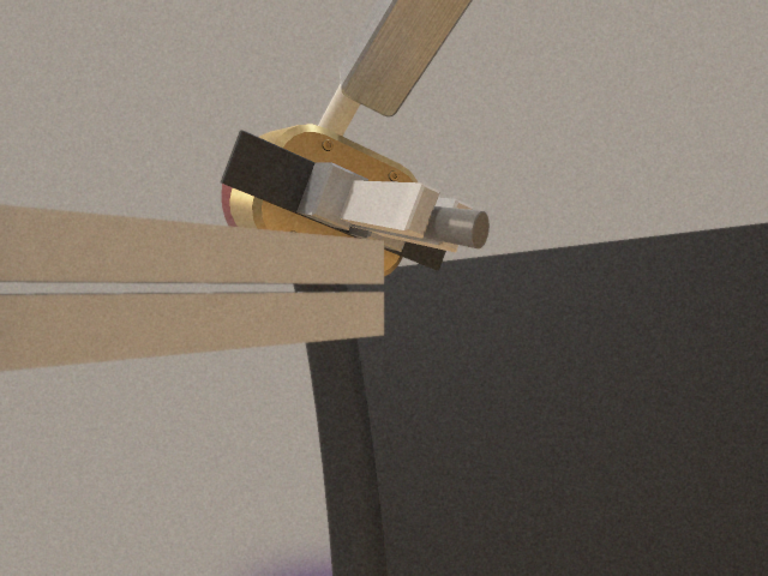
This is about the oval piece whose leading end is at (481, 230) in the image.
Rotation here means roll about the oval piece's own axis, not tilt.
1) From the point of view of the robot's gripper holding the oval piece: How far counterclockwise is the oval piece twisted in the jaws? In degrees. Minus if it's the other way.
-16

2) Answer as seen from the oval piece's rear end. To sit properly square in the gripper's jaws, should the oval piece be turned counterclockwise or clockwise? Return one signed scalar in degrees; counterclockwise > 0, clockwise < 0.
16

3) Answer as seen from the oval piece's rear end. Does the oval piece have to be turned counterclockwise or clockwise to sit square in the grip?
counterclockwise
